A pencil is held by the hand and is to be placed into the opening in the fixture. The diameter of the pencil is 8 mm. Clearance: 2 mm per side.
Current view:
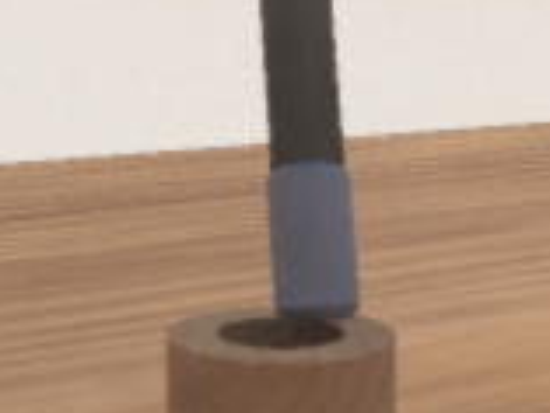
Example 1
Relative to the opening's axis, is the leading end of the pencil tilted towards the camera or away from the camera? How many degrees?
17° towards
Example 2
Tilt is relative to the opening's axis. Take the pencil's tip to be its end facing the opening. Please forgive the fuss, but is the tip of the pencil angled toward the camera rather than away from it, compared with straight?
Yes
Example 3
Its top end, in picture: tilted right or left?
left
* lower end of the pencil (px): (318, 319)
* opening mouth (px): (280, 332)
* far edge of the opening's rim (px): (281, 317)
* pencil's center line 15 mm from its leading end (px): (306, 160)
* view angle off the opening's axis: 76°
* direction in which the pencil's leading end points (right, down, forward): [0.06, 0.97, -0.22]
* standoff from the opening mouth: 1.0 mm
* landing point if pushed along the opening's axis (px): (318, 330)
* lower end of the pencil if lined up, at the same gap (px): (280, 321)
